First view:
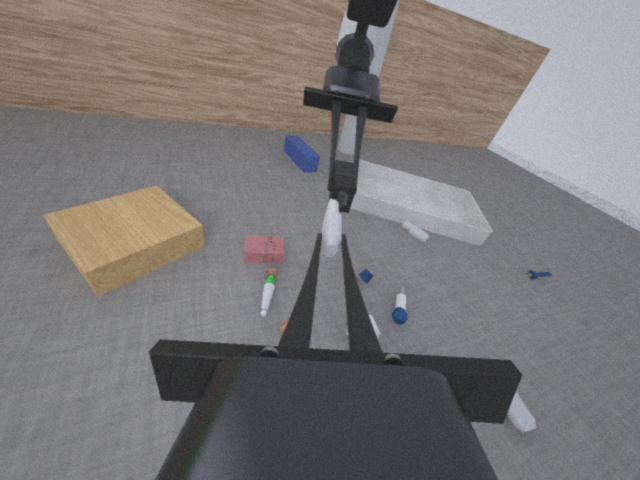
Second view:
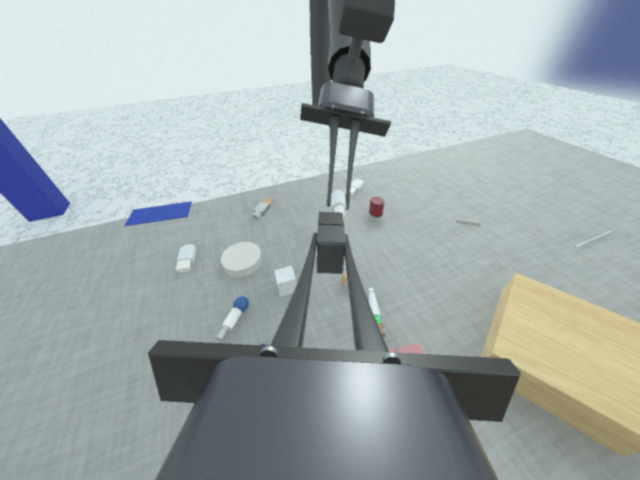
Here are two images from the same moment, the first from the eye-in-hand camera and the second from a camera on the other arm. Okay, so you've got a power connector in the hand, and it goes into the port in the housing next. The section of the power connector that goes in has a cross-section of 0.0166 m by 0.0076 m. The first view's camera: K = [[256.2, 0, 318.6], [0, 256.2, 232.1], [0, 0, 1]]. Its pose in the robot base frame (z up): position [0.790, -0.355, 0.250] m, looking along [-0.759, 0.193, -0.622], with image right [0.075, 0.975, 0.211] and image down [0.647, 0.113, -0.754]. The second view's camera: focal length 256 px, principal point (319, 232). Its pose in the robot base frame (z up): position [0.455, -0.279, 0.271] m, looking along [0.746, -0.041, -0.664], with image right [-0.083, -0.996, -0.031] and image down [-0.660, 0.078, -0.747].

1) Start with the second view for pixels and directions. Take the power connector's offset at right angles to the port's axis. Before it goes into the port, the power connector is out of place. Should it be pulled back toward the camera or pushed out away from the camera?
Pulled back

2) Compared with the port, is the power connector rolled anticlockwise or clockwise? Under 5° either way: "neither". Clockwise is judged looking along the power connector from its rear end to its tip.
neither
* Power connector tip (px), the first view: (332, 207)
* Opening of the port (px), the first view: (342, 199)
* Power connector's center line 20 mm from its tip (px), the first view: (331, 224)
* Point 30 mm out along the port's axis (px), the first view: (342, 224)
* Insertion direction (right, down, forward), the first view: [0.06, -0.73, 0.68]
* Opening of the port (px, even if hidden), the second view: (330, 227)
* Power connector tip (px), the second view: (339, 223)
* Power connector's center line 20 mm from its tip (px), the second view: (338, 211)
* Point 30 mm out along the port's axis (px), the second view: (329, 208)
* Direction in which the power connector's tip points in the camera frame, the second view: [-0.03, 0.56, -0.83]
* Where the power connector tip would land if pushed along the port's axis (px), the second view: (340, 229)
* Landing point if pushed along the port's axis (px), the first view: (332, 200)

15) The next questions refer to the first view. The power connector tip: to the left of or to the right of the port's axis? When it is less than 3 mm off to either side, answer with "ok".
Left

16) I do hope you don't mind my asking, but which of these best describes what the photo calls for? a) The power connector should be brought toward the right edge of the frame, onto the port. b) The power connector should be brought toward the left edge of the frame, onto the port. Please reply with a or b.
a
